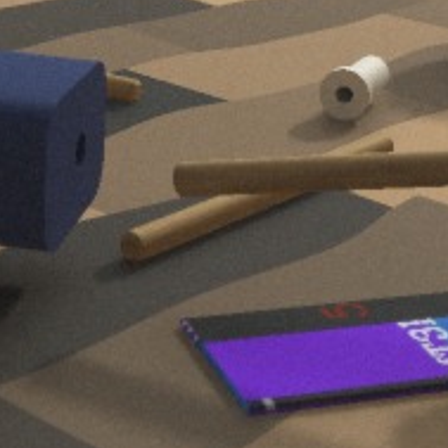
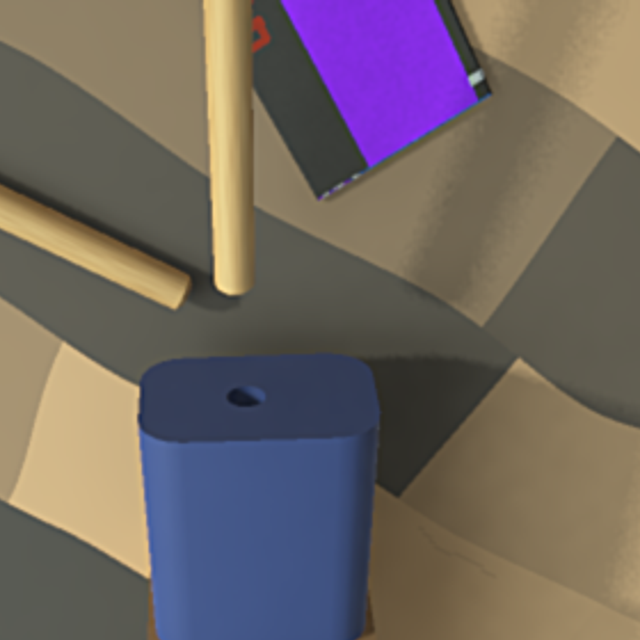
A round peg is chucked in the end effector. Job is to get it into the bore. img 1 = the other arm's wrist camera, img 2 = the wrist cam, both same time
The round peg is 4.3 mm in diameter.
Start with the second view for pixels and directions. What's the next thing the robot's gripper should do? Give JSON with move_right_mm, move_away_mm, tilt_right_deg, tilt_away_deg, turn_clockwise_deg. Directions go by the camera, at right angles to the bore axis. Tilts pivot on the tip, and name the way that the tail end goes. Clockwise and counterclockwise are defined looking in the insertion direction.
{"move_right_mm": 0.9, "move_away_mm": -2.6, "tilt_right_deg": 0, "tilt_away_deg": 10, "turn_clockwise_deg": 0}
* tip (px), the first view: (175, 179)
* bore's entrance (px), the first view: (80, 150)
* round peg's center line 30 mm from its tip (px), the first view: (425, 169)
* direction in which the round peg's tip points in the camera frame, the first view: [-0.97, 0.03, 0.24]
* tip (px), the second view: (235, 287)
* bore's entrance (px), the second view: (246, 396)
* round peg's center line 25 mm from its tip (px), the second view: (229, 55)
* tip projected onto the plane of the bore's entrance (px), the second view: (237, 385)
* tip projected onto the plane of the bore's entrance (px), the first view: (81, 167)

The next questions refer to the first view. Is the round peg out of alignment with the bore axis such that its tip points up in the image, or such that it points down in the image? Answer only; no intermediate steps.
down

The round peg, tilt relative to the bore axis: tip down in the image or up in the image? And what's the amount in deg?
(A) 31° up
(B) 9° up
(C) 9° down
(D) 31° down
C

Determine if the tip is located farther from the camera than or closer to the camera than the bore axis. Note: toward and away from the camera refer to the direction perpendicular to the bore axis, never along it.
farther

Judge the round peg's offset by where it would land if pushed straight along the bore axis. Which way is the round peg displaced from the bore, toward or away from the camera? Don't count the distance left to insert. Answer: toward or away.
away
